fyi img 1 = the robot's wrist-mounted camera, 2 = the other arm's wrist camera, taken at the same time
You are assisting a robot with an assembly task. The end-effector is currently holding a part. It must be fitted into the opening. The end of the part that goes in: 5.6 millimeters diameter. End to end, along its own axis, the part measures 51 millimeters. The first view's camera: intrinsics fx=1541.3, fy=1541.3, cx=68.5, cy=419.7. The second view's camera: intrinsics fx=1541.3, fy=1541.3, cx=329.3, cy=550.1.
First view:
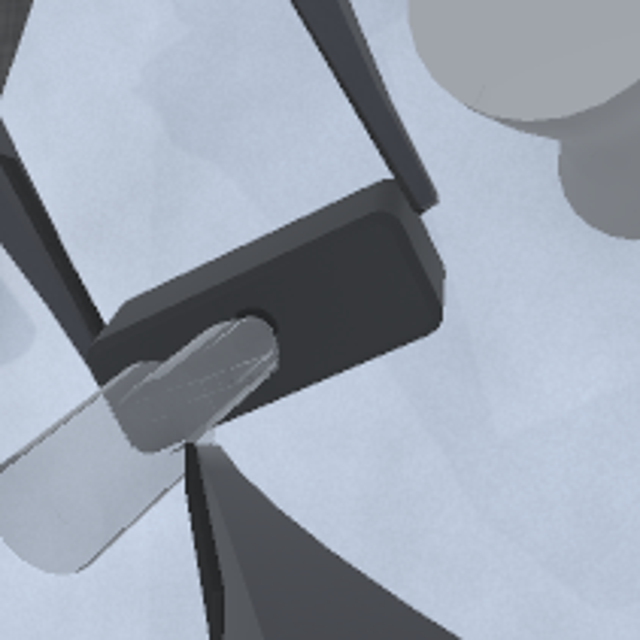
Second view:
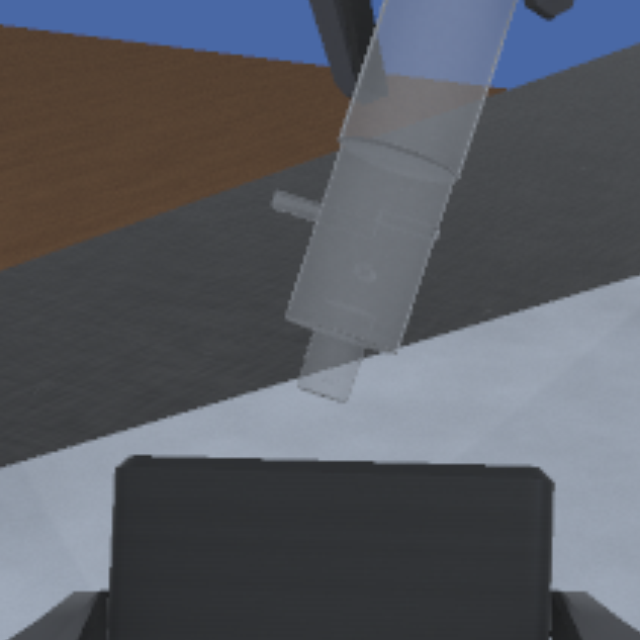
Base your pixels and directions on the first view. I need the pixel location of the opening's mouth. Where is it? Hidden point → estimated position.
[253, 331]
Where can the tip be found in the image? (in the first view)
[255, 338]
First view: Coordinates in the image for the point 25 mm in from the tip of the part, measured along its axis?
[163, 414]
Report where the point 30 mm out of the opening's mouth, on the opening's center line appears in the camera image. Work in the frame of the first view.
[218, 410]
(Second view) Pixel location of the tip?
[321, 395]
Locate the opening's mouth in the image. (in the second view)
[335, 467]
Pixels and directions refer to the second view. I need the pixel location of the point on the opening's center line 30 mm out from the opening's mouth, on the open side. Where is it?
[346, 185]
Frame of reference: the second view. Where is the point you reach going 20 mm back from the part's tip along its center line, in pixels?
[381, 212]
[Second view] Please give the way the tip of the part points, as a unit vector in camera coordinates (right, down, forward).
[-0.31, 0.95, 0.04]
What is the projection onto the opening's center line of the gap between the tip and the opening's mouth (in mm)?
7
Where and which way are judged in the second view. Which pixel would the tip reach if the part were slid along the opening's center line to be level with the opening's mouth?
[318, 465]
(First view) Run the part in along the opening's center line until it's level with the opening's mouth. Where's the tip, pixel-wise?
[262, 320]
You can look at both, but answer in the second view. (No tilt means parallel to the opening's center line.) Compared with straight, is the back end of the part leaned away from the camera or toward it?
Toward the camera
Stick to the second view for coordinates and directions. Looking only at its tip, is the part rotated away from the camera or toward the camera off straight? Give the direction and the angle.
Away from the camera, 6°
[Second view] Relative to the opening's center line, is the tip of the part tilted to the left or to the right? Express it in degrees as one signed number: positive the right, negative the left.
-16
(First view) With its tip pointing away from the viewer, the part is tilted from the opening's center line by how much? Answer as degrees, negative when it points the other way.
-10
